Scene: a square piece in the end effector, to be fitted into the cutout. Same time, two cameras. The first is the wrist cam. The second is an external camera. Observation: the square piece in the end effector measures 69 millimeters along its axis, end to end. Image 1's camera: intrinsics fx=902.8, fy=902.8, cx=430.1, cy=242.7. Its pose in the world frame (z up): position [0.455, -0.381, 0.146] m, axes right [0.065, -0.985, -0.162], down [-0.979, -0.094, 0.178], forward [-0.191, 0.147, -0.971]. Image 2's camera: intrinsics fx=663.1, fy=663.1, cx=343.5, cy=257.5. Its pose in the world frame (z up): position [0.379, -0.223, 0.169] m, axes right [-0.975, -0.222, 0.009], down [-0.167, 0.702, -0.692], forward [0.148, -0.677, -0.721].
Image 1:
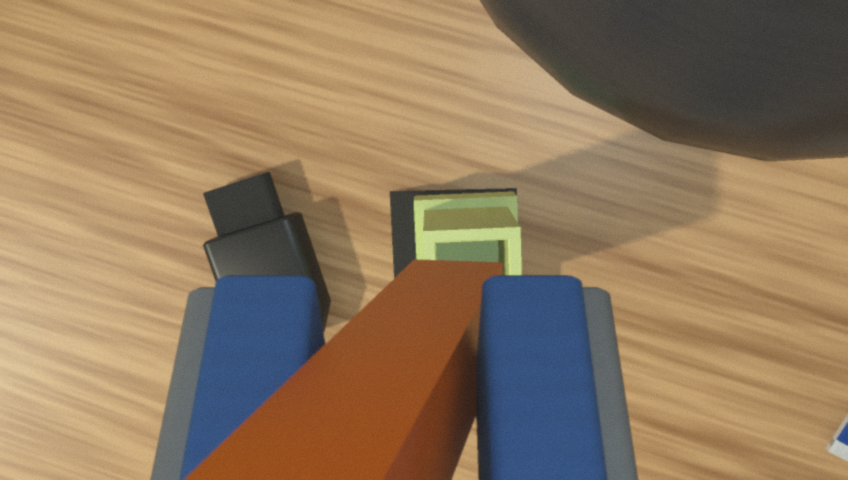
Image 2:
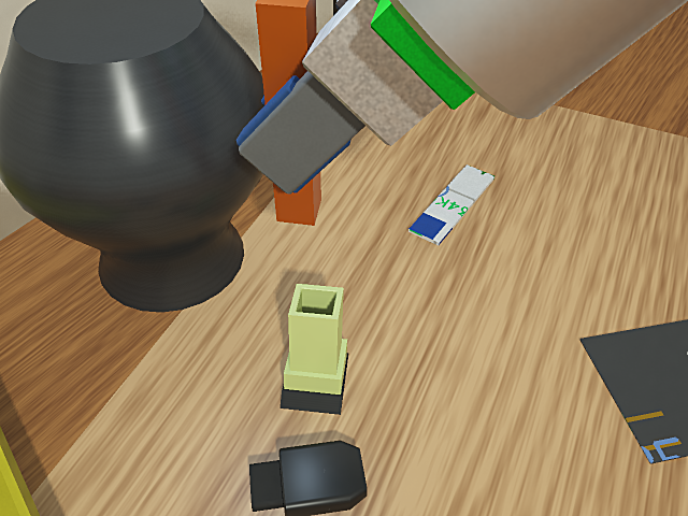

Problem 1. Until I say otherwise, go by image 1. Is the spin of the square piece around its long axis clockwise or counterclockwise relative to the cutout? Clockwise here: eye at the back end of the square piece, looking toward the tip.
Clockwise
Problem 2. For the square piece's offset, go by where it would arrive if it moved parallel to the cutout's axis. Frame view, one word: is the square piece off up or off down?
up
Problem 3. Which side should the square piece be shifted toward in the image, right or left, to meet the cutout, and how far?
Right, 3.9 mm
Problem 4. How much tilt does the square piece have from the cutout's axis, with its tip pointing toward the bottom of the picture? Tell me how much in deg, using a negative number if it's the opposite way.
0
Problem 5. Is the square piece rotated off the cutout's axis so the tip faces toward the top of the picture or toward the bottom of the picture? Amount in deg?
0°
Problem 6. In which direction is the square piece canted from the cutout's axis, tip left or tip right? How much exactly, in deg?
11° right
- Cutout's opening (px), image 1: (473, 276)
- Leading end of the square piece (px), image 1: (457, 304)
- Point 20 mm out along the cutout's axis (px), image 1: (479, 304)
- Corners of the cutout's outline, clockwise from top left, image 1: (436, 243), (508, 240), (510, 310), (439, 313)
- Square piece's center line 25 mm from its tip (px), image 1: (420, 362)
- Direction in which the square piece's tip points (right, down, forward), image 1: [0.19, -0.18, 0.97]
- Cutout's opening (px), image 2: (316, 301)
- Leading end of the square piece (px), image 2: (299, 210)
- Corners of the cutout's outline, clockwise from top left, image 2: (301, 287), (336, 291), (332, 314), (295, 311)
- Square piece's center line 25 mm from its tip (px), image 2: (295, 145)
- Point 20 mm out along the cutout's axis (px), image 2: (316, 254)
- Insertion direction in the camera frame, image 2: [-0.03, 0.80, 0.60]
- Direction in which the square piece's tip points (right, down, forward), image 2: [0.00, 0.67, 0.74]
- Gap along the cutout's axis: 39.1 mm
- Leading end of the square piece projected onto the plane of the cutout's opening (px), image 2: (300, 306)
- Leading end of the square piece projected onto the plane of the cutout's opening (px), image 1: (451, 250)
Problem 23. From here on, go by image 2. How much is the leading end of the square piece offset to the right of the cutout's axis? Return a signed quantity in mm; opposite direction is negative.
-5.4
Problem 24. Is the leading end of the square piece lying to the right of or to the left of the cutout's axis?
Left
